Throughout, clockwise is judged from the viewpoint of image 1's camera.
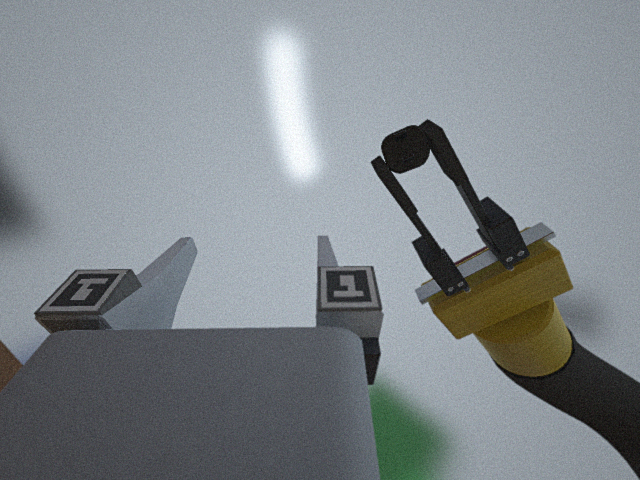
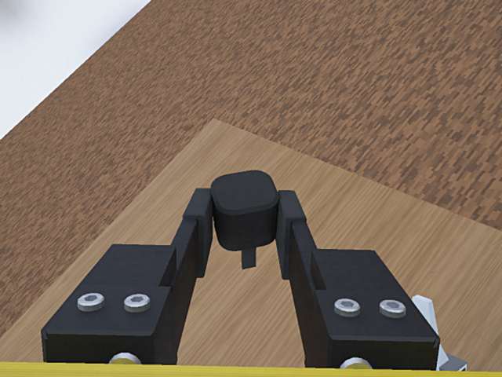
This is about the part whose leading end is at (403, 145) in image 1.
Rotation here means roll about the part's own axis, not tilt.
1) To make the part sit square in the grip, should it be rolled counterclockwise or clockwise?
counterclockwise
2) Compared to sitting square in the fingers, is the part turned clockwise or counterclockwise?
clockwise
